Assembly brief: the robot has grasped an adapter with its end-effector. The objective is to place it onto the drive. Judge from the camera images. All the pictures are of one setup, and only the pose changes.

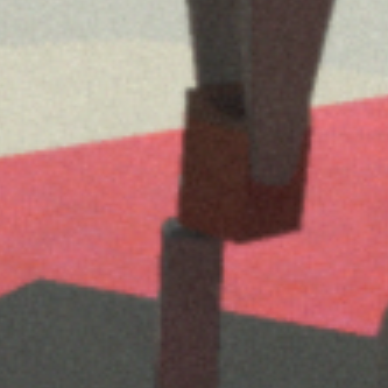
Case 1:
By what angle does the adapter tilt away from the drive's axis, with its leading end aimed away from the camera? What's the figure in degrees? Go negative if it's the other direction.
12.9

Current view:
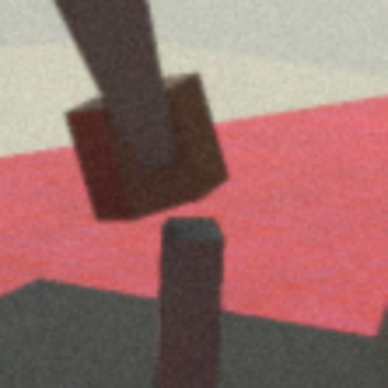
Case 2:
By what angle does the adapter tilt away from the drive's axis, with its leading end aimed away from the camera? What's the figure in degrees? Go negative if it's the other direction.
-2.4

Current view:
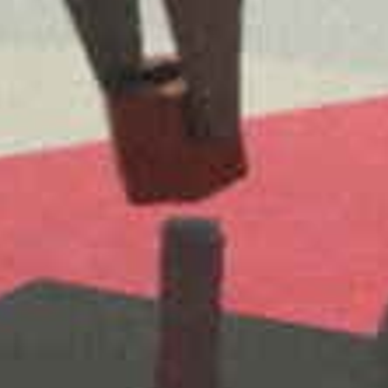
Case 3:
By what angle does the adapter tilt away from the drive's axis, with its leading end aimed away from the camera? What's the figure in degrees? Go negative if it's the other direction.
10.0

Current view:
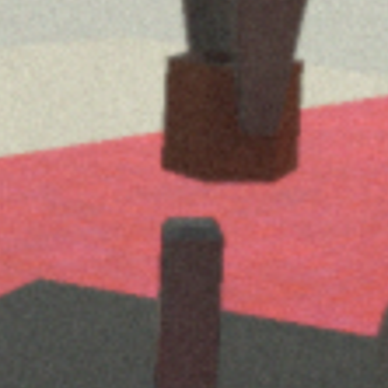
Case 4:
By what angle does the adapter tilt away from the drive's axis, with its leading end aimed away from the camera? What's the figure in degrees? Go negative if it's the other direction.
0.0
